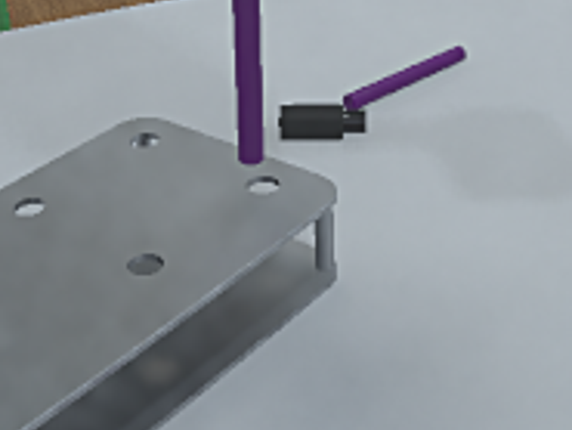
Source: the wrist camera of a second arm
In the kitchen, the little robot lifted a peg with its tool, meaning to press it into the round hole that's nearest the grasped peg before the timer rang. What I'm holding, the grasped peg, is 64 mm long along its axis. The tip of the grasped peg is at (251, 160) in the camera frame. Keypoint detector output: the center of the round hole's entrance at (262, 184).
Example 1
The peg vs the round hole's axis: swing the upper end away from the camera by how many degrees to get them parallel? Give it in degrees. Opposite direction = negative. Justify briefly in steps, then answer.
If it were straight, the peg would be seen about 60° from end-on
It's seen about 62° from end-on
Its upper end leans 62 - 60 = 2° further from the camera, so its lower end points nearer to the camera
Answer: -2
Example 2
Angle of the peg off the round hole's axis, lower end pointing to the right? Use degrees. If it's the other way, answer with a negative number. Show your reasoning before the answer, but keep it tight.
Lower end at (251, 160)
30 mm back along its center line: (247, 48)
If it were straight, that would be at (244, 50)
The difference has a component of 3.8 px to the right
At about 4.23 px/mm, that's 3.8 / 4.23 = 0.9 mm
Its upper end leans asin(0.9 / 30) = 2° that way, so its lower end points to the left
Answer: -2
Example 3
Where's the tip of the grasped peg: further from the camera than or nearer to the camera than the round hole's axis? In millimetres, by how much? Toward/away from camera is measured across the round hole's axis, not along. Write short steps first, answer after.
Lower end at (251, 160), round hole at (262, 184)
Gap along the axis ≈ 11.0 mm
Pushed straight in, it lands at (253, 197)
Its miss has a component of 12.2 px nearer to the camera
Scale that way ≈ 2.02 px/mm
Offset = 12.2 / 2.02 = 6.0 mm
Answer: 6.0 mm nearer
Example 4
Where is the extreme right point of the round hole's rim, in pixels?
(279, 183)
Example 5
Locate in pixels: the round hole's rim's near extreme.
(263, 193)
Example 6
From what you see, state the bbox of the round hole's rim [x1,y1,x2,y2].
[246, 176, 279, 193]
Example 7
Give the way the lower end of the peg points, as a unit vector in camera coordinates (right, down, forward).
[0.07, 0.88, 0.47]
